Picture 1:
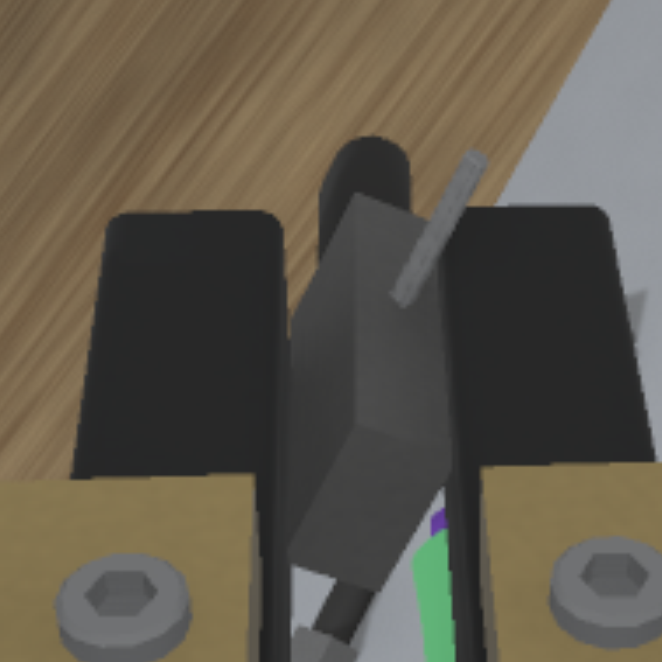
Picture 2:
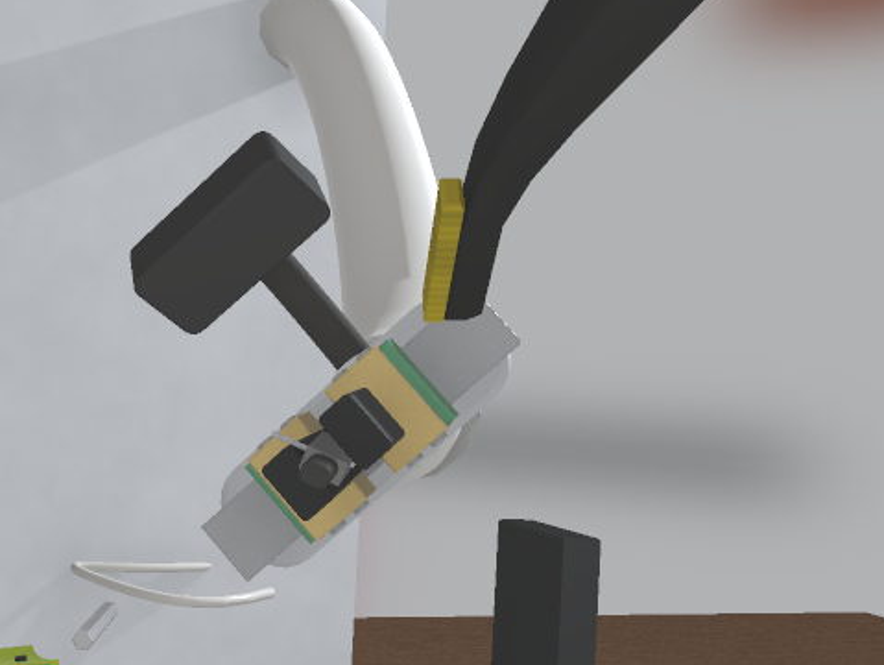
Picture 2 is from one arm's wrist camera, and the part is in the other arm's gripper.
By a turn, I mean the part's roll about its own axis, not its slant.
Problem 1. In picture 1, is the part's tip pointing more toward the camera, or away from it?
away
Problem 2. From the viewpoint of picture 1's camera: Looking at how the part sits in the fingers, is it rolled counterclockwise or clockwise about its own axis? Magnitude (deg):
clockwise, 24.8 deg
